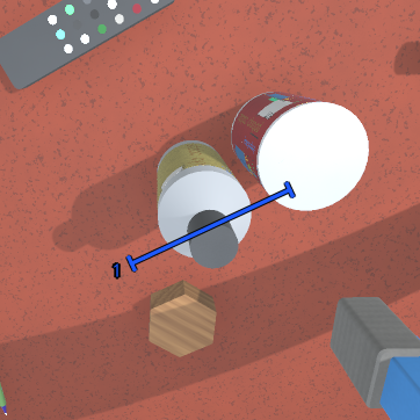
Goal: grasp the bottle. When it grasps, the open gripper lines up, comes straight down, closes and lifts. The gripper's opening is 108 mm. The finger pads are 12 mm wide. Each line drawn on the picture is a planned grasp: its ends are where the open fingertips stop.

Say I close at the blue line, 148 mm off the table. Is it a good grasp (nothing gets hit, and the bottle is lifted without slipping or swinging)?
Yes.
